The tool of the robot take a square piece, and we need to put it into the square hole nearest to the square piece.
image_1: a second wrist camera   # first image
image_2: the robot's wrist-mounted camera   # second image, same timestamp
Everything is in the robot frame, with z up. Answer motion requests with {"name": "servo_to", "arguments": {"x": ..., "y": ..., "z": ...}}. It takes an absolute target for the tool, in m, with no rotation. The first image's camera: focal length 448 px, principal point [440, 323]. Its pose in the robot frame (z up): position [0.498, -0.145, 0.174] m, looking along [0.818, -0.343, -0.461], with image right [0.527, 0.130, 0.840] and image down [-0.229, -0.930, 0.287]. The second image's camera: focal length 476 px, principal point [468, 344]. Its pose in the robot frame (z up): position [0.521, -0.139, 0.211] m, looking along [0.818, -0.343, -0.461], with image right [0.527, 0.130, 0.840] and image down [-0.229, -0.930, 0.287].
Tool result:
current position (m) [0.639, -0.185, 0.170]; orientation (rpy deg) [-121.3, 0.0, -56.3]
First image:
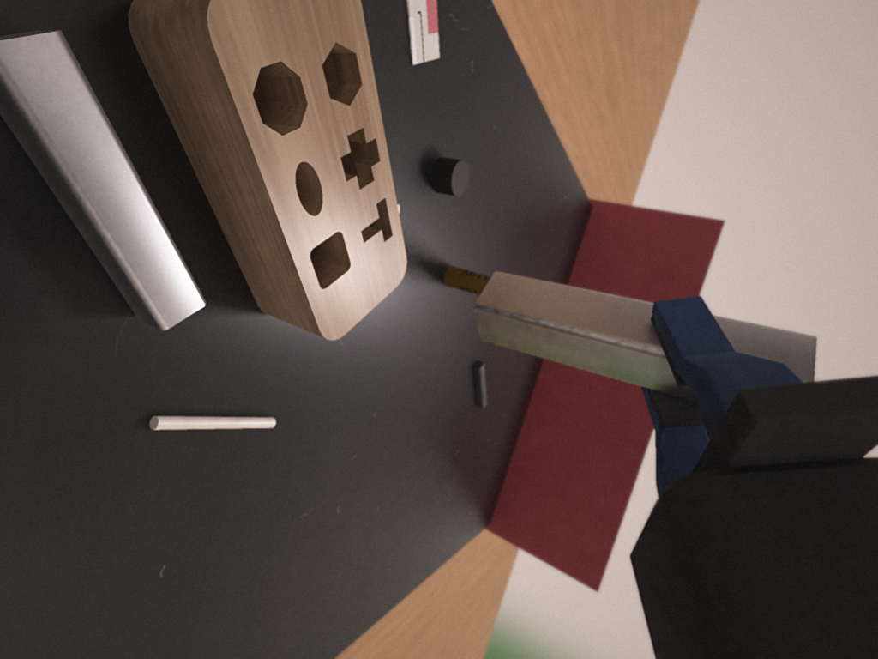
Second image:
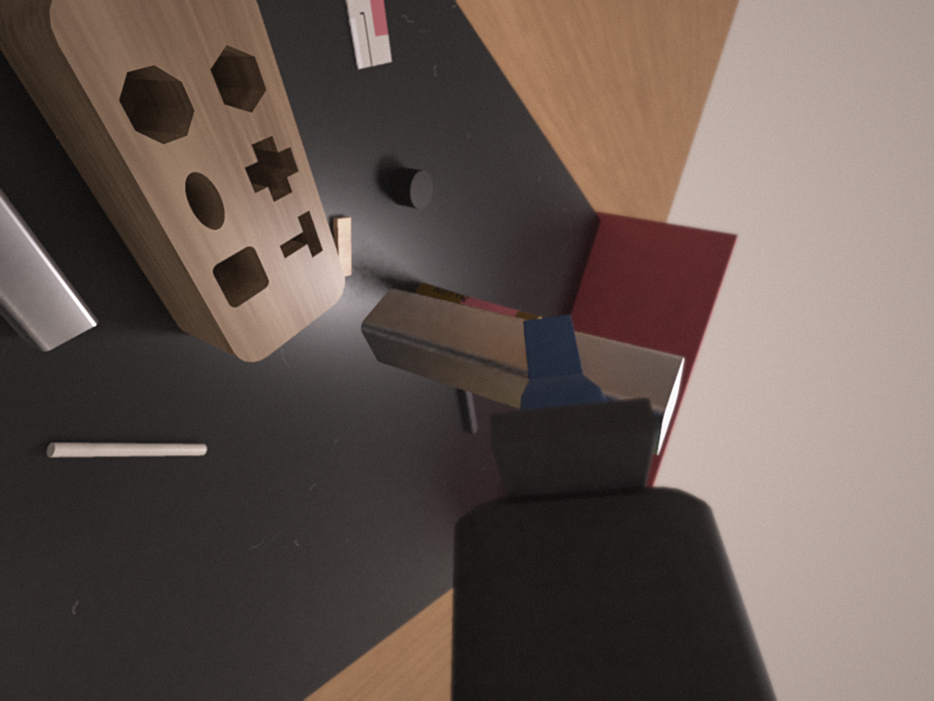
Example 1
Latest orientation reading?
[-121.3, 0.0, -56.3]
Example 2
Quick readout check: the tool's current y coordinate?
-0.185
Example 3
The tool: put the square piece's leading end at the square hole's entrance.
{"name": "servo_to", "arguments": {"x": 0.638, "y": -0.185, "z": 0.096}}
